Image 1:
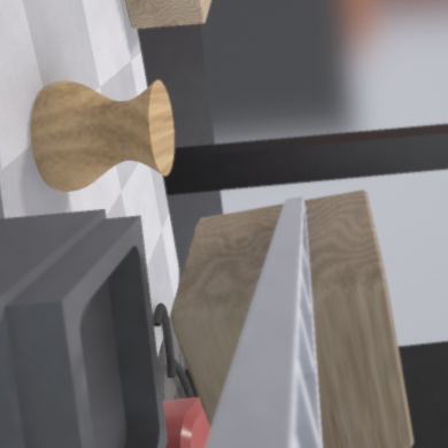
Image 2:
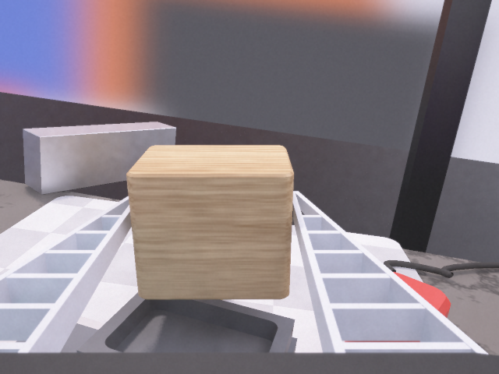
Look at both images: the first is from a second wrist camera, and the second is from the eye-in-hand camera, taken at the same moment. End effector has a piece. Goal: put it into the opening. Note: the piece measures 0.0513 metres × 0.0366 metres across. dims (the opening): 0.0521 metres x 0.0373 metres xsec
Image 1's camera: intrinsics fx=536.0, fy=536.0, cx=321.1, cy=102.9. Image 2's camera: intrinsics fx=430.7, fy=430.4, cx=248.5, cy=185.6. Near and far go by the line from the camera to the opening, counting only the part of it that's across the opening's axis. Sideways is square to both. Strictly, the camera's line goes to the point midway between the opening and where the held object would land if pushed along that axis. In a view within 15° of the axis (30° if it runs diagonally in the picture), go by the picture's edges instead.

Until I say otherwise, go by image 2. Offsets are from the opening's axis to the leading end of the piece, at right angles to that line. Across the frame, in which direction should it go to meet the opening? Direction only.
left
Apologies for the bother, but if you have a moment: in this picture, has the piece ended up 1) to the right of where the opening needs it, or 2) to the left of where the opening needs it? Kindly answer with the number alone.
1
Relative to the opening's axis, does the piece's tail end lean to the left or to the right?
left
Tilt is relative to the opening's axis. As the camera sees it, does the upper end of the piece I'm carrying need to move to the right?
Yes
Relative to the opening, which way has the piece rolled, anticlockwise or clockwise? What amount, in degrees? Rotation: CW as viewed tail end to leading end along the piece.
anticlockwise, 16°
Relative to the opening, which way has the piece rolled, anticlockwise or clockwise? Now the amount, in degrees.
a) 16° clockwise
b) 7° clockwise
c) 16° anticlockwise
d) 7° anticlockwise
c
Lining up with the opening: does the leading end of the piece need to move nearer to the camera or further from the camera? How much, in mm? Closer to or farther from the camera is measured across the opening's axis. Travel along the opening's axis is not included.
nearer, 15 mm
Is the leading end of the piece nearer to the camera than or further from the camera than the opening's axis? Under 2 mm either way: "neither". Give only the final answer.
further
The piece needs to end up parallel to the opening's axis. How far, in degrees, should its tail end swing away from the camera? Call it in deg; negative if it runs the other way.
2
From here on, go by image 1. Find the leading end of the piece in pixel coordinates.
x=213, y=340
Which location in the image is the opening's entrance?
x=126, y=386
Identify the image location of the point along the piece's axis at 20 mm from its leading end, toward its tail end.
x=292, y=327
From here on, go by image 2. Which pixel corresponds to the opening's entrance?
x=196, y=333
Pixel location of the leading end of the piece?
x=217, y=272
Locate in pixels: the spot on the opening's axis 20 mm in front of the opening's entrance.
x=201, y=283
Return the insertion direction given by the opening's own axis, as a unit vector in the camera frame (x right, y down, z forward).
[-0.11, 0.95, 0.30]
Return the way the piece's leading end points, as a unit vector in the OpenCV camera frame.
[0.00, 0.94, 0.34]
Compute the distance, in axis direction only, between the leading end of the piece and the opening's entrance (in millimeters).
16 mm
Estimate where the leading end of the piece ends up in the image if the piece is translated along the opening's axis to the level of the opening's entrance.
x=213, y=309
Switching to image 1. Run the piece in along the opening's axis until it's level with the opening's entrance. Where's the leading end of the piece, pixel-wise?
x=146, y=347
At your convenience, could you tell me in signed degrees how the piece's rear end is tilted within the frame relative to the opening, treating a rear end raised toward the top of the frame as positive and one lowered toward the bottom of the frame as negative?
+3°
